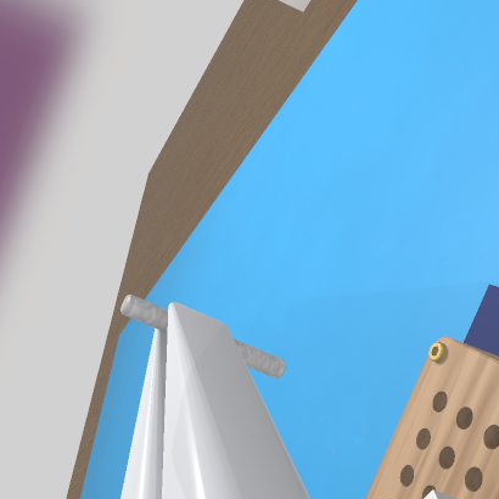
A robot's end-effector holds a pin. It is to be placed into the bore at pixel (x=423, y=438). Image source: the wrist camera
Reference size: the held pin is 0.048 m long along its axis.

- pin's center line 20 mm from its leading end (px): [218, 343]

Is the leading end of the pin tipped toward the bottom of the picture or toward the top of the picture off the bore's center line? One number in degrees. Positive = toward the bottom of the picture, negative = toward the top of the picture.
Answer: +3

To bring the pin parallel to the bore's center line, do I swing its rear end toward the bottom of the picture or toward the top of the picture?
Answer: down
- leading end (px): [281, 369]
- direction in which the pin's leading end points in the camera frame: [0.89, 0.40, 0.23]
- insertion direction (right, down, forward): [0.92, 0.35, 0.20]

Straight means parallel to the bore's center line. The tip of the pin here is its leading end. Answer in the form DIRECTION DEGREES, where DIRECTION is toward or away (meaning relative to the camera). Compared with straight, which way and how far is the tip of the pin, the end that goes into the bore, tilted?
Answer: away 2

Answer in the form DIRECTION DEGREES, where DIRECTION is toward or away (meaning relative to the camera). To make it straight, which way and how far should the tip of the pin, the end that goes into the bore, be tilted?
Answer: toward 2

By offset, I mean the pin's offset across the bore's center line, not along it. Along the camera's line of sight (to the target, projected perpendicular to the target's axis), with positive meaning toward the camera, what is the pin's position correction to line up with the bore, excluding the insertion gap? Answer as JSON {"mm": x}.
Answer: {"mm": -2.6}

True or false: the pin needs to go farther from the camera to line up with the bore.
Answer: True
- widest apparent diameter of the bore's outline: 22 px
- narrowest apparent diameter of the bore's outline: 14 px
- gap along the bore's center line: 50.3 mm
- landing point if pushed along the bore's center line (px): [433, 423]
